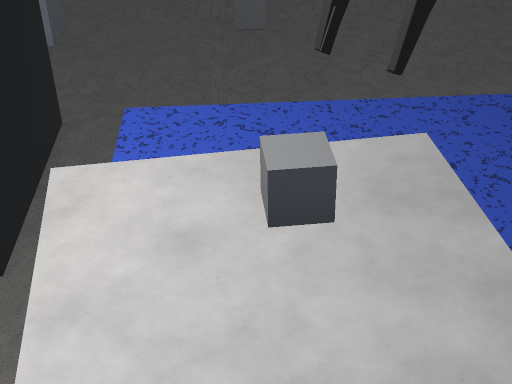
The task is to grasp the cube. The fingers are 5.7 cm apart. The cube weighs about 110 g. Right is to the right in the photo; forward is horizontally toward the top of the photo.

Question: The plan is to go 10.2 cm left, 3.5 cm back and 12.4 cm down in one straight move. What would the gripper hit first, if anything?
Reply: The cube
